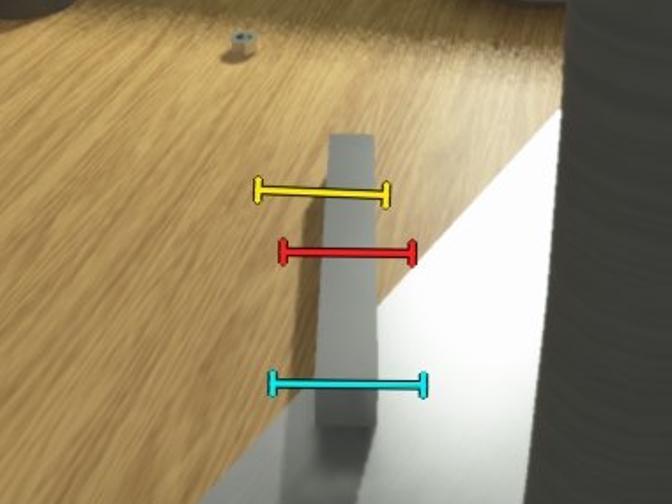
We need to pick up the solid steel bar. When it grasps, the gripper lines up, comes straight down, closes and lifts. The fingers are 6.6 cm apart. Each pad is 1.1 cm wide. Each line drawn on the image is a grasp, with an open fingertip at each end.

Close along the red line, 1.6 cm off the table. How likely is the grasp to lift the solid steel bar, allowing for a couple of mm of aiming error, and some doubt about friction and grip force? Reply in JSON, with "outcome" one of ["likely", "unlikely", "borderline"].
{"outcome": "likely"}
